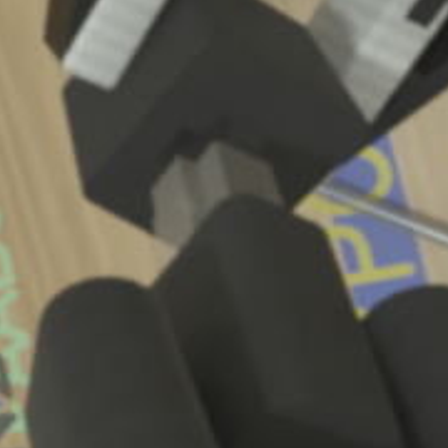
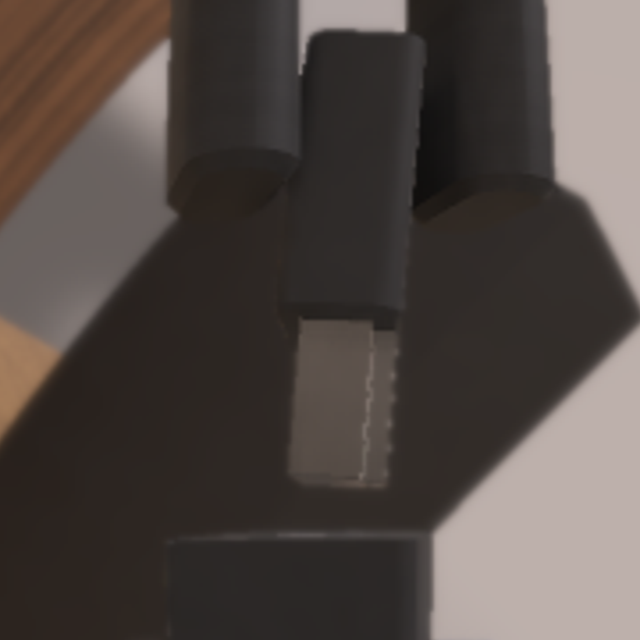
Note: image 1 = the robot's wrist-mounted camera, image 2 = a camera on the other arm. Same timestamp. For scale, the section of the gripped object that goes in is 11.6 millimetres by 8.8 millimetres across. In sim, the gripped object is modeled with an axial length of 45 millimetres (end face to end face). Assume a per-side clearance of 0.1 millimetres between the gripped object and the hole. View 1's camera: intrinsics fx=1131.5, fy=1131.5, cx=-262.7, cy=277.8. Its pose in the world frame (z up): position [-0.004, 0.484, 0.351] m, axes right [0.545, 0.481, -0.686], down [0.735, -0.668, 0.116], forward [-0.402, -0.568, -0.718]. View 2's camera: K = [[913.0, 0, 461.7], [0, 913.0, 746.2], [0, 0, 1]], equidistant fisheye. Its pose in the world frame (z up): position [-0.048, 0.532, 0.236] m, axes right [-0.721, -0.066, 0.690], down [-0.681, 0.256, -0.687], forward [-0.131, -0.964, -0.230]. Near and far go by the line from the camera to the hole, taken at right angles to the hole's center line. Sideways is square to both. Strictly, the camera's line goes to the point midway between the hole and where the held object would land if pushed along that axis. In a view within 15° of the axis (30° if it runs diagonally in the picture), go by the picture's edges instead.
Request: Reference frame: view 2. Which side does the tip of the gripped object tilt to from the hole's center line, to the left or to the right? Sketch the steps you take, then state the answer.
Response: Tip at (328, 482)
30 mm back along its center line: (353, 192)
If it were straight, that would be at (335, 188)
The difference has a component of 18.3 px to the right
At about 10.17 px/mm, that's 18.3 / 10.17 = 1.8 mm
Its tail end leans asin(1.8 / 30) = 3° that way, so its tip points to the left
Answer: Left

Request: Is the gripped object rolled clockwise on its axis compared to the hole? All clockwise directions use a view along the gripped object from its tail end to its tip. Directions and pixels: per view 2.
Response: No

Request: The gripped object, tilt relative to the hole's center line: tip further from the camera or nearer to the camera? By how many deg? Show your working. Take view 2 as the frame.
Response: Tip at (328, 482)
30 mm back along its center line: (353, 192)
If it were straight, that would be at (335, 188)
The difference has a component of 3.8 px further from the camera
At about 3.27 px/mm, that's 3.8 / 3.27 = 1.2 mm
Its tail end leans asin(1.2 / 30) = 2° that way, so its tip points nearer to the camera
Answer: 2° nearer
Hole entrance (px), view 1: (209, 166)
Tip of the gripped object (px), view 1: (209, 191)
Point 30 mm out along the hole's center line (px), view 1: (274, 331)
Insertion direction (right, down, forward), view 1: [0.13, -0.58, 0.80]
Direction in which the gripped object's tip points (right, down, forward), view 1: [0.20, -0.59, 0.78]
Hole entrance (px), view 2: (321, 534)
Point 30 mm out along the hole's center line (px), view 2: (326, 232)
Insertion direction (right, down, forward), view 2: [-0.02, 0.97, 0.26]
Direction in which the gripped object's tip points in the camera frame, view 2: [-0.07, 0.98, 0.21]
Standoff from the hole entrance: 5.0 mm
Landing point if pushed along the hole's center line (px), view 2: (328, 533)
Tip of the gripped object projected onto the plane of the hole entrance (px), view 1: (200, 168)

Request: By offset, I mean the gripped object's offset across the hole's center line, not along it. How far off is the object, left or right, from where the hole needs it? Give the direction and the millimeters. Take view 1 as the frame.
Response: 0.9 mm left
